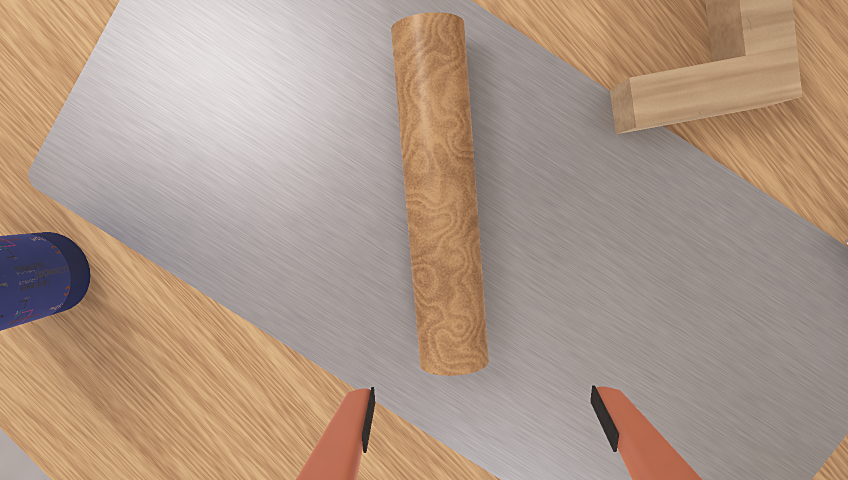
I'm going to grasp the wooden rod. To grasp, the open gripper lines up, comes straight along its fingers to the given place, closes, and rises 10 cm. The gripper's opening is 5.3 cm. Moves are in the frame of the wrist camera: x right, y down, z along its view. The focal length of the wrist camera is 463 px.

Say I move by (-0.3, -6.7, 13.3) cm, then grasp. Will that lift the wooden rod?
Yes.
